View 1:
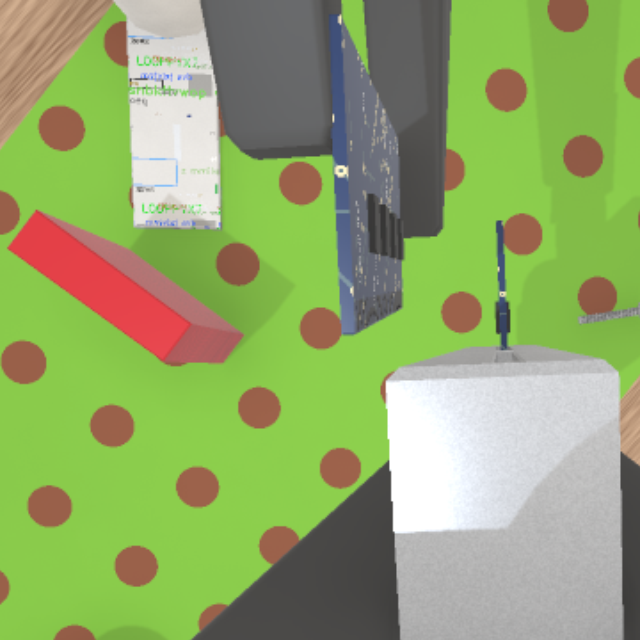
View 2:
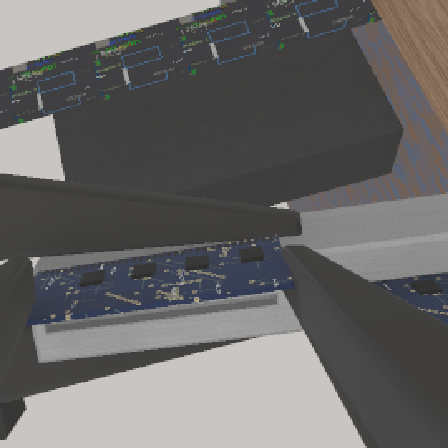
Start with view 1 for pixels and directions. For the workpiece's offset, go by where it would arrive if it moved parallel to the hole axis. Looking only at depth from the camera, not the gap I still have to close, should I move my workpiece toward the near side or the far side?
Toward the near side.

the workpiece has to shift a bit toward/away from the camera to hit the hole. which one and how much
toward, 2.7 mm

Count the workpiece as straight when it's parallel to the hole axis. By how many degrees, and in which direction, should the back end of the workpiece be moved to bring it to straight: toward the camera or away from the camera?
5.1°, away from the camera

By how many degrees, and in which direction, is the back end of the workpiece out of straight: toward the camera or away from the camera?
5.1°, toward the camera

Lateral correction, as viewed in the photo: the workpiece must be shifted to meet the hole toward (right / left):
Right

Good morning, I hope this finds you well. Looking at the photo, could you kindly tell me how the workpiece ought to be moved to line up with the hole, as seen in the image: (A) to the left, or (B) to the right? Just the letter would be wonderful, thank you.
B

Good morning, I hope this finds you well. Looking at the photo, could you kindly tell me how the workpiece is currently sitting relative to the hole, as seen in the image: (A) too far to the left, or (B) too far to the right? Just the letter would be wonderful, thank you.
A

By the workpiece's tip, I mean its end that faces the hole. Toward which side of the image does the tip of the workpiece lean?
Left
